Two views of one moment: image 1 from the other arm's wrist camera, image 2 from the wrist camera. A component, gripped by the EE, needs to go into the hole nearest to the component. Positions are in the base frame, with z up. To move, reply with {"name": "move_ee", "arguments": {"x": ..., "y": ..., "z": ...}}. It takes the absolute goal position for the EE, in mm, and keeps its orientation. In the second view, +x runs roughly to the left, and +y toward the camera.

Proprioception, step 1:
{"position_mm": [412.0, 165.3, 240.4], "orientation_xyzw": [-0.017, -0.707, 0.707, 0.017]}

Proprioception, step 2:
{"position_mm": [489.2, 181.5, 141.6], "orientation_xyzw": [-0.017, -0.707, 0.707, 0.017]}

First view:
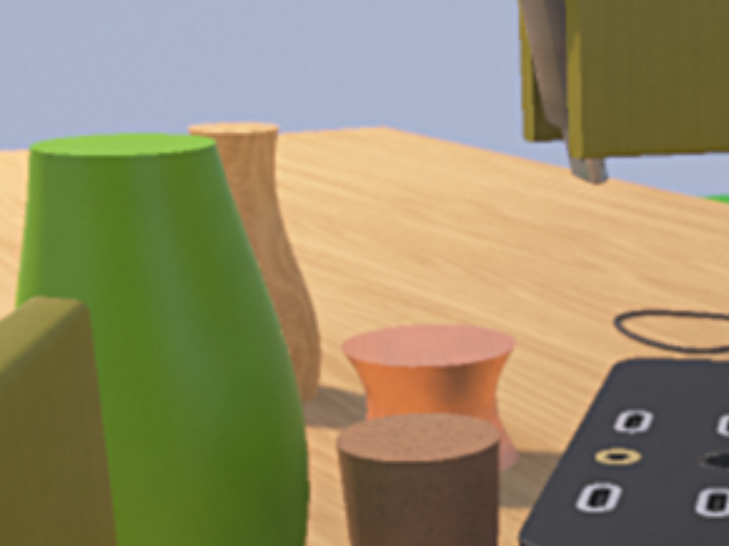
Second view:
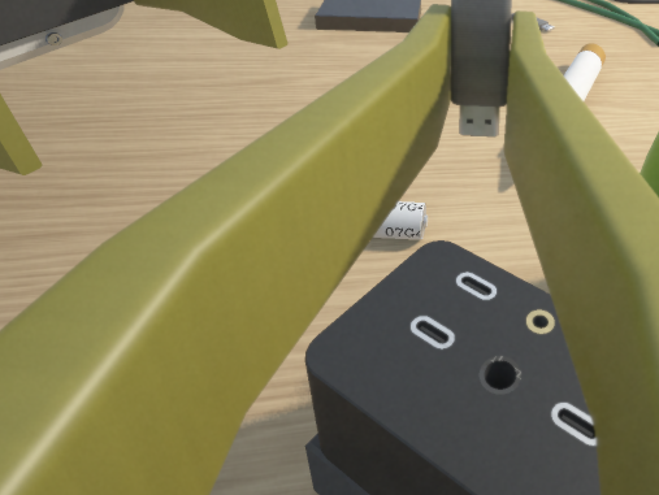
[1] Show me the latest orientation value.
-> [-0.017, -0.707, 0.707, 0.017]
